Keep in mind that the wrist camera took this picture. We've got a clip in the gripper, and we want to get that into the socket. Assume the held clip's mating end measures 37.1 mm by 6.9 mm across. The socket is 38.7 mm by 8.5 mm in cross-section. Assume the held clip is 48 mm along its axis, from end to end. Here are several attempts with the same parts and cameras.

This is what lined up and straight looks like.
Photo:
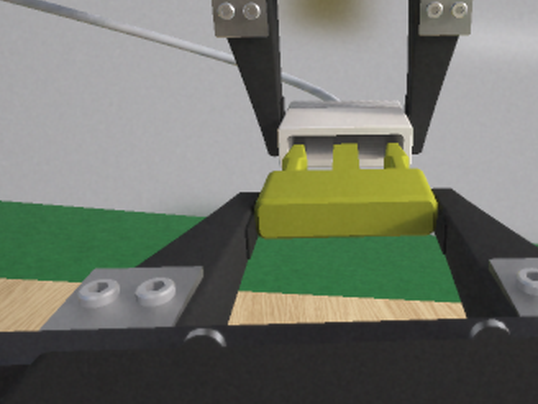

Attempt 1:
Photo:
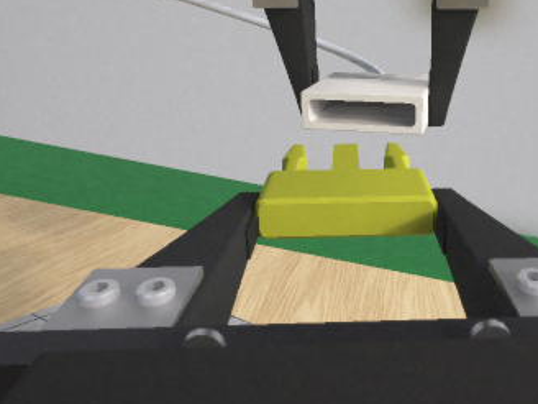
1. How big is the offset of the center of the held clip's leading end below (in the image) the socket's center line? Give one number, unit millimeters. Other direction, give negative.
8.1
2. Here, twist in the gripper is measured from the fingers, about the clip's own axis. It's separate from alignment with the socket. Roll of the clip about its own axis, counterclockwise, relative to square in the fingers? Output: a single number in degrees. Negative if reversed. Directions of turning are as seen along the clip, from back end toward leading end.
0.0
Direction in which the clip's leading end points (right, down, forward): [-0.04, -0.25, 0.97]
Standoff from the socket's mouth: 21.6 mm

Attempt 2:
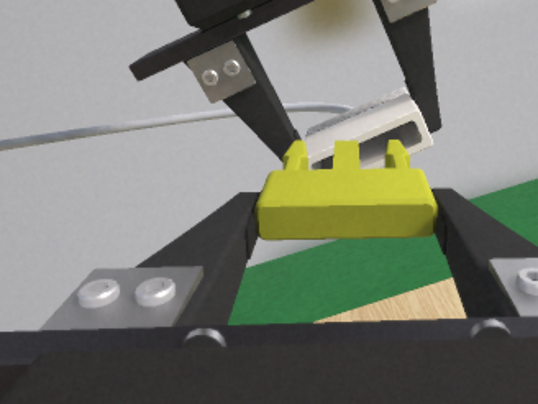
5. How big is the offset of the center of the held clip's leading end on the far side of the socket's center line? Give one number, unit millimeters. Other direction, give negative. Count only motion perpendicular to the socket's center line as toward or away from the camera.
-4.7
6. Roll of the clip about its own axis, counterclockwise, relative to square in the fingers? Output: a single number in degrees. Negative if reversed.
0.0
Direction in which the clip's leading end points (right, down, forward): [-0.03, -0.29, 0.96]
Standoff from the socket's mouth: 10.0 mm

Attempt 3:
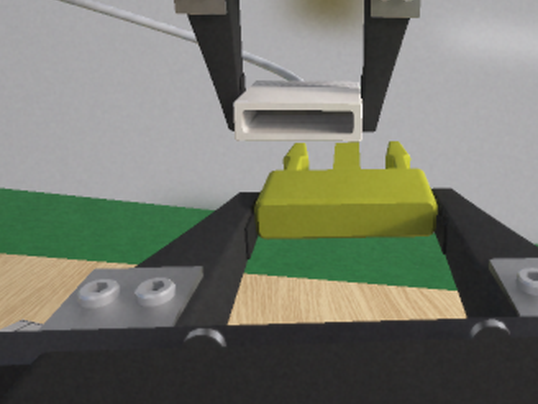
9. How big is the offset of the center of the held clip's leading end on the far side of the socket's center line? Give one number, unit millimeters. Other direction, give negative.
2.2
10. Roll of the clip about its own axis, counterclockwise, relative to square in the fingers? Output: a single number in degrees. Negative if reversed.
0.0
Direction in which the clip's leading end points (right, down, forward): [-0.03, -0.27, 0.96]
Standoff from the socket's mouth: 18.0 mm
